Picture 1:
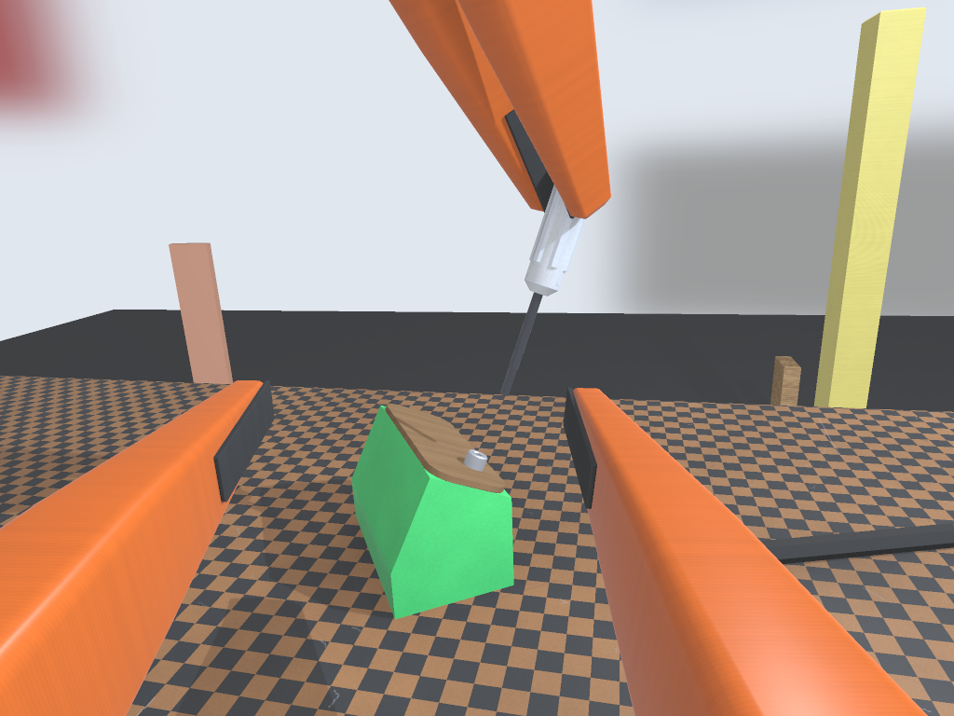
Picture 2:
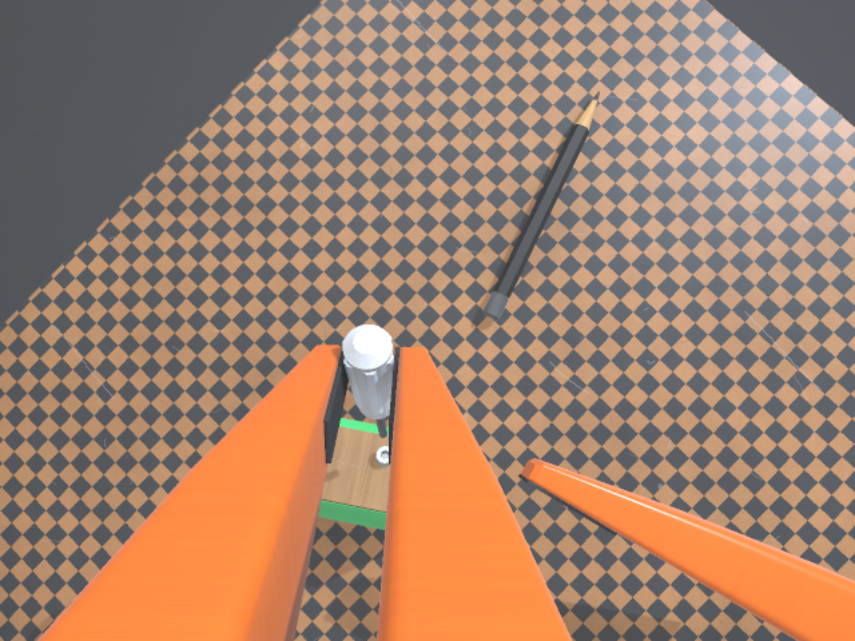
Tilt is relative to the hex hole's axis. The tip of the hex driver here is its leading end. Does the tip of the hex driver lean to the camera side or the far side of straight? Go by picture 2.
It leans to the far side, by 4°.
